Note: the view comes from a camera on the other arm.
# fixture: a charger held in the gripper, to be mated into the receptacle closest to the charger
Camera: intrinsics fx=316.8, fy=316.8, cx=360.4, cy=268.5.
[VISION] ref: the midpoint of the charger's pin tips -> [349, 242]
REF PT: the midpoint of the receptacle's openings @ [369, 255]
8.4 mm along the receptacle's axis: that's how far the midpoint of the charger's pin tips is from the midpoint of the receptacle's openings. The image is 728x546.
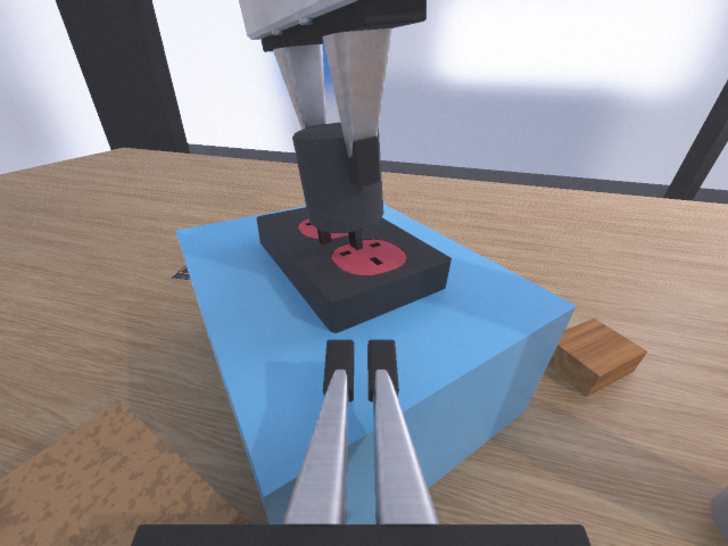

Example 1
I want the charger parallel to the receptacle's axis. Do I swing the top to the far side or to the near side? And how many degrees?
2° to the far side
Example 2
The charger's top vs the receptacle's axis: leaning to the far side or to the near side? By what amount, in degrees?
2° to the near side
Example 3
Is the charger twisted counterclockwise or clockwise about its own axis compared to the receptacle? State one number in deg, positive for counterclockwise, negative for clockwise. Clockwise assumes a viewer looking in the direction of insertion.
0
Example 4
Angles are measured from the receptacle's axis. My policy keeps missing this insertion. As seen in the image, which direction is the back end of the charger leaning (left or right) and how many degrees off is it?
Left, 7 degrees
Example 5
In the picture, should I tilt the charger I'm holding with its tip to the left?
Yes
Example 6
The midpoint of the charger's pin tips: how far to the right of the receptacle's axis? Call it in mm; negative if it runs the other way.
-11.9
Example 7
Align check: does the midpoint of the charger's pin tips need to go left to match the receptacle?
No
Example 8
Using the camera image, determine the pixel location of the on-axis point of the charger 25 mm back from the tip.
[344, 202]
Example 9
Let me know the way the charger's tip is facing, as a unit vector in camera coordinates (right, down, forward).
[0.09, 0.83, 0.55]
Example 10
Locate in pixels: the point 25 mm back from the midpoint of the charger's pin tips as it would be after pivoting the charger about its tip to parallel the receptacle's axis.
[350, 201]
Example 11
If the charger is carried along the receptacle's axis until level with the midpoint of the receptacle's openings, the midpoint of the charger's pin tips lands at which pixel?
[349, 255]
